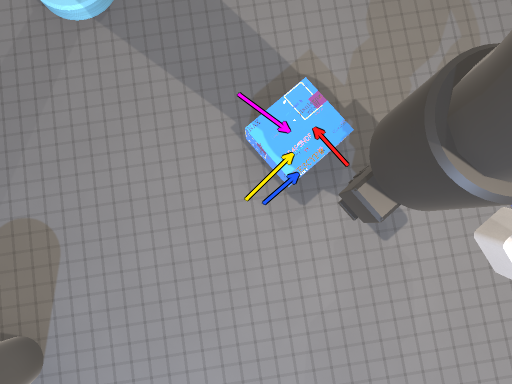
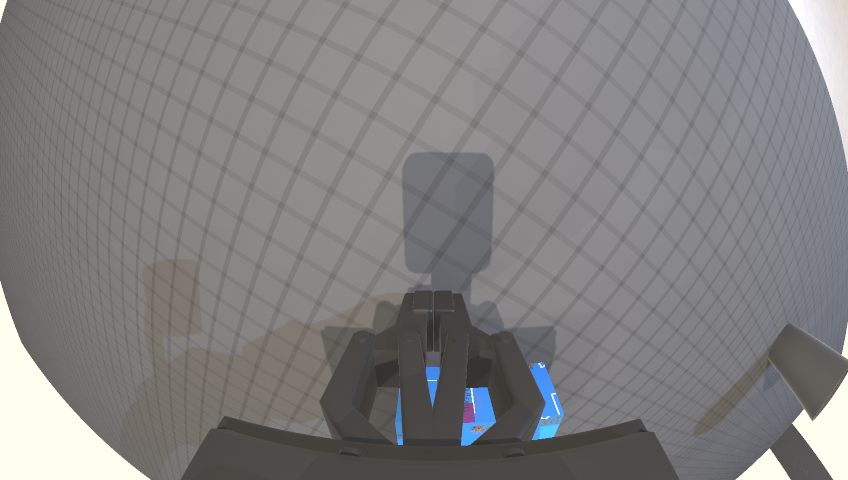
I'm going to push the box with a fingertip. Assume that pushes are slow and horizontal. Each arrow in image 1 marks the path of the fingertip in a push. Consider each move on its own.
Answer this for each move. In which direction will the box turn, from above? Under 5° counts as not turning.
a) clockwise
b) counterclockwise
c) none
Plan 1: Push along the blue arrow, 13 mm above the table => b
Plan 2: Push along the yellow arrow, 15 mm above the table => b
